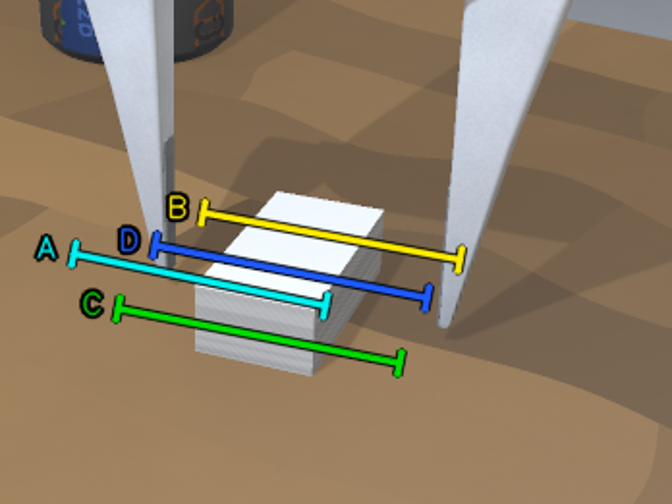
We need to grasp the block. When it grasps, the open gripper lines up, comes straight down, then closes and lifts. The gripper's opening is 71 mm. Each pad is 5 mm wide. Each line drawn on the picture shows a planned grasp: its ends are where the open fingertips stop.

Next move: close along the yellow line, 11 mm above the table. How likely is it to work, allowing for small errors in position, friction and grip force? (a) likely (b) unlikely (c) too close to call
a
